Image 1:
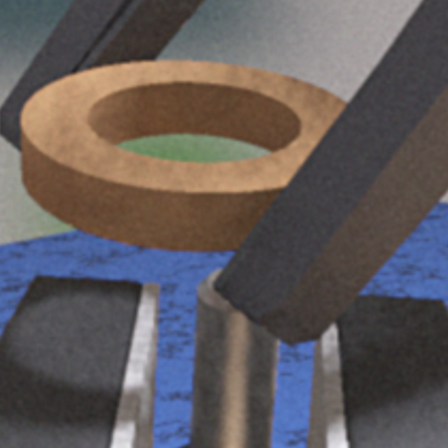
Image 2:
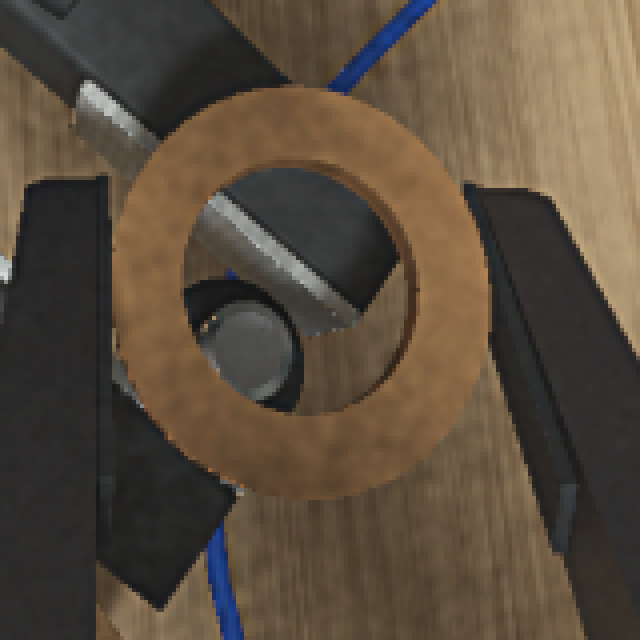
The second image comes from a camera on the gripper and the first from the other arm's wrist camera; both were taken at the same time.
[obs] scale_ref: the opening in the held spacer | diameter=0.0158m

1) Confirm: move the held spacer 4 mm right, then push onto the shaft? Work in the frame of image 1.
Yes. It's already straight, so go ahead.
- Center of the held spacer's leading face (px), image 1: (192, 175)
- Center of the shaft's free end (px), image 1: (240, 282)
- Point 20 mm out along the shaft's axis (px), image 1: (255, 35)
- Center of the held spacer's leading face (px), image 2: (292, 288)
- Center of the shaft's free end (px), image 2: (248, 349)
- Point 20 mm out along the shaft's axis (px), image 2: (280, 331)
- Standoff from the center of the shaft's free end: 9 mm
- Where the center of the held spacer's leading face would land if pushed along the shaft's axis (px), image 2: (277, 298)
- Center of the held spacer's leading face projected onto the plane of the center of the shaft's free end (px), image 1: (186, 281)
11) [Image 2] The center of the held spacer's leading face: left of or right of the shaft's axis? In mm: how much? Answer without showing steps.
2 mm right
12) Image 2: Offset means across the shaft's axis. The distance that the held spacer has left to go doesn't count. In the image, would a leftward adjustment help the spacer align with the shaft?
Yes
